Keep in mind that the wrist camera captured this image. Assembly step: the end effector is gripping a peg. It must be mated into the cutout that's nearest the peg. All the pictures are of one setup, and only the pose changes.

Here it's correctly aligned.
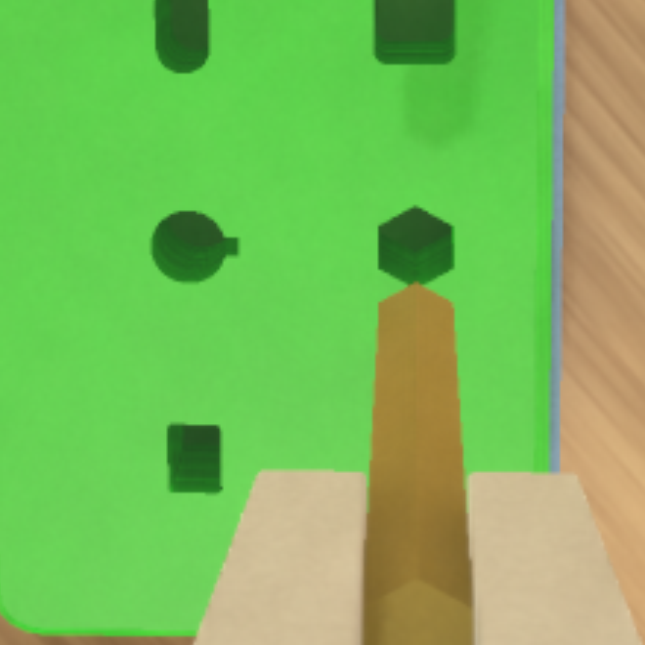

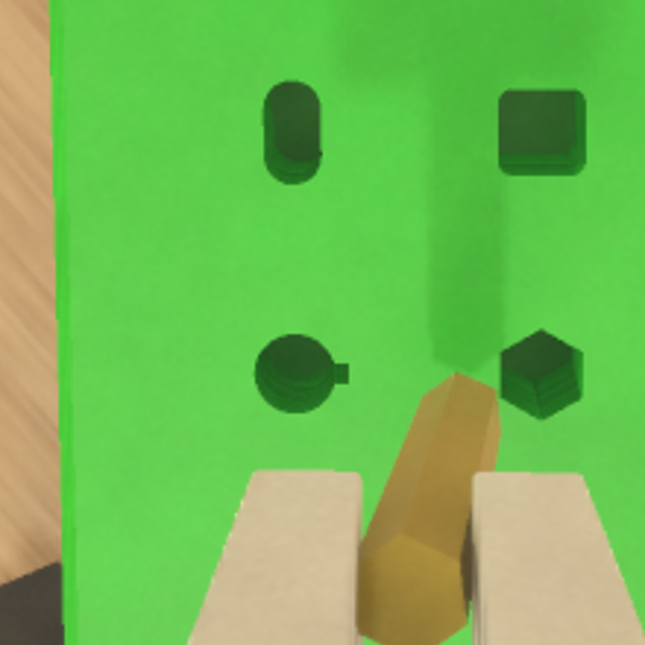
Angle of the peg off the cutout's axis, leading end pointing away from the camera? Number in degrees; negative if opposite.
7.1
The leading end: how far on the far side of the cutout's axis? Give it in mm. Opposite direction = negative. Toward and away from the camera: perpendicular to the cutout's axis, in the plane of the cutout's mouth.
0.1
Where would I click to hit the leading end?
(461, 413)
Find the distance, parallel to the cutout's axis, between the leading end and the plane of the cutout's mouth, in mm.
7.9 mm

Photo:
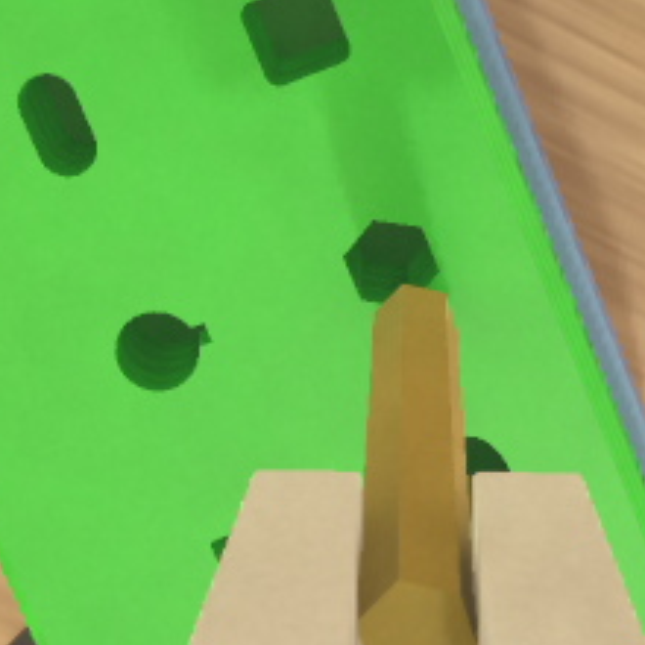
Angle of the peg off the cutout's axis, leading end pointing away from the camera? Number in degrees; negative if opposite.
0.3
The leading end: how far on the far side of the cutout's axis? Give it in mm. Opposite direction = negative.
4.6
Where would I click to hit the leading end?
(415, 323)
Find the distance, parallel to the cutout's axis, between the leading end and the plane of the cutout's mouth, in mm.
3.2 mm

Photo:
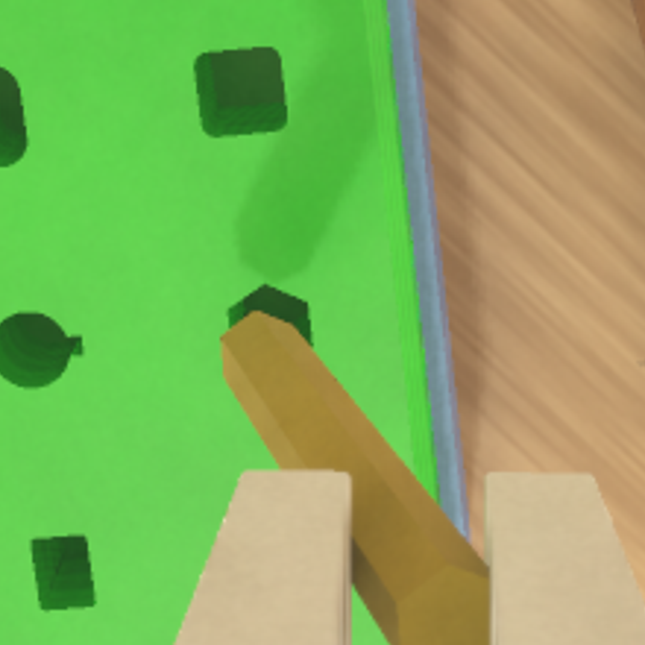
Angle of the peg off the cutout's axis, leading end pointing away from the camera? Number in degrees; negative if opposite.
6.8
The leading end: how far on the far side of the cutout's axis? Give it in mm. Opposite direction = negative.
-1.5
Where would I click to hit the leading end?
(258, 351)
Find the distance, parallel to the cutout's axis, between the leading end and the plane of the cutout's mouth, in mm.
10.3 mm
